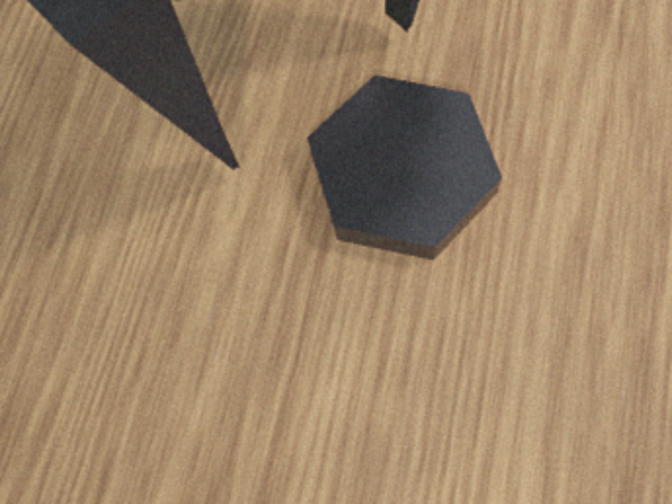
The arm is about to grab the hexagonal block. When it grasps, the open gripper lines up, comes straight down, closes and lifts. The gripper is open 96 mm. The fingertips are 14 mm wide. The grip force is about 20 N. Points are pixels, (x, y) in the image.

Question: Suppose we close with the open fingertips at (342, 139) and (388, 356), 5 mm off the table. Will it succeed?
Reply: No
